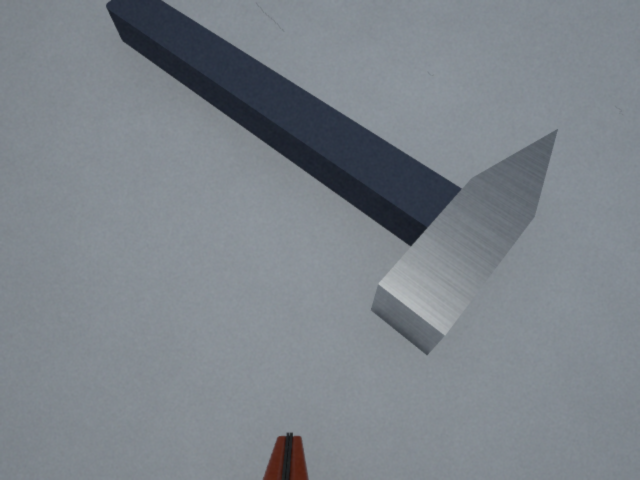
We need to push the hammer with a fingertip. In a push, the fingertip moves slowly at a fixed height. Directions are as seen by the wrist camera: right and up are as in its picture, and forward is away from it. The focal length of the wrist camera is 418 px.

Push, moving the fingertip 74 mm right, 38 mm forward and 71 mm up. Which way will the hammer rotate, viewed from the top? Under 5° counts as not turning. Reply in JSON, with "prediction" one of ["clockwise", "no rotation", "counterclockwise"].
{"prediction": "counterclockwise"}

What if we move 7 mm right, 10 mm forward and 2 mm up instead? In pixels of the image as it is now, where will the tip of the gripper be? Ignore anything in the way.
(314, 426)

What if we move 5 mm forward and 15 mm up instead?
(291, 392)

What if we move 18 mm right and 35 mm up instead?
(353, 326)
